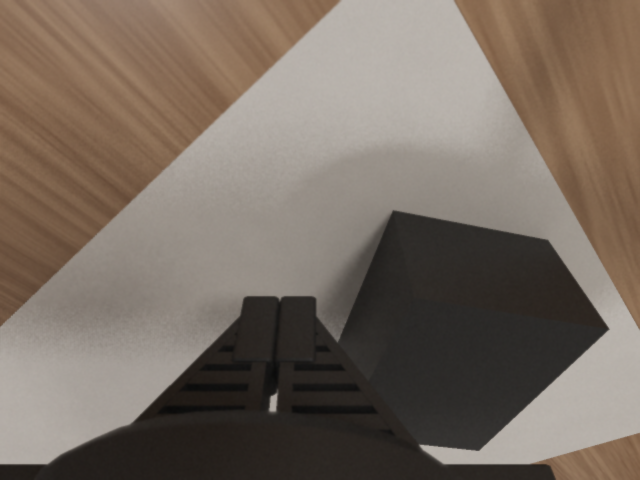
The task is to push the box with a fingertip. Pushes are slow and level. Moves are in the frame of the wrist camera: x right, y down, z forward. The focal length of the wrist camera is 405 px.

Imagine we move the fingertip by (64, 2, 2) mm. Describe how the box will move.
It slides, and turns clockwise by about 45° (seen from above).
